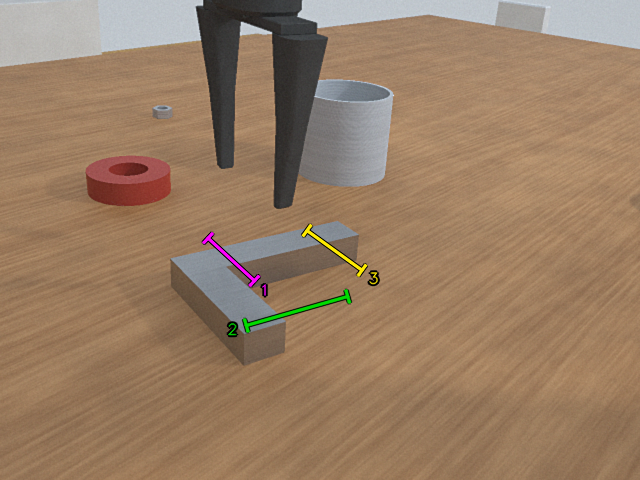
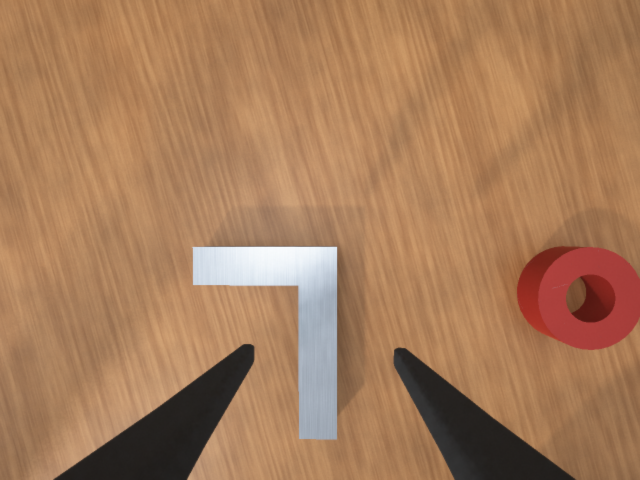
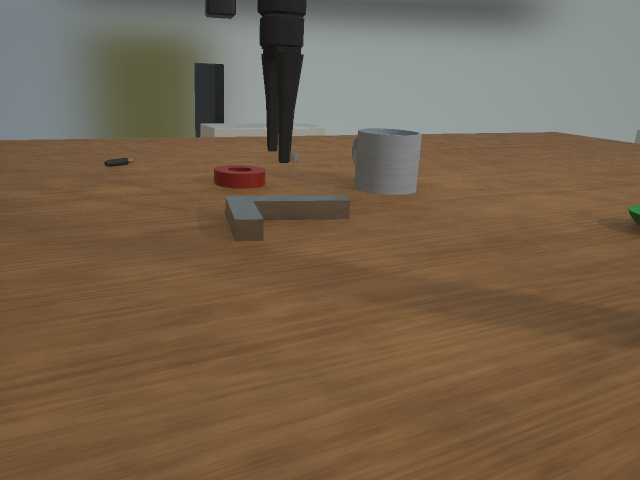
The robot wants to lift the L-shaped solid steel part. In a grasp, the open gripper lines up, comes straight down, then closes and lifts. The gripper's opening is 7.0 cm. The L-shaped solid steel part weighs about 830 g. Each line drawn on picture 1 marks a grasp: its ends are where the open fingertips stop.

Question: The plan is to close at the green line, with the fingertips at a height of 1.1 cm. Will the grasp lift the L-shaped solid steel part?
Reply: No
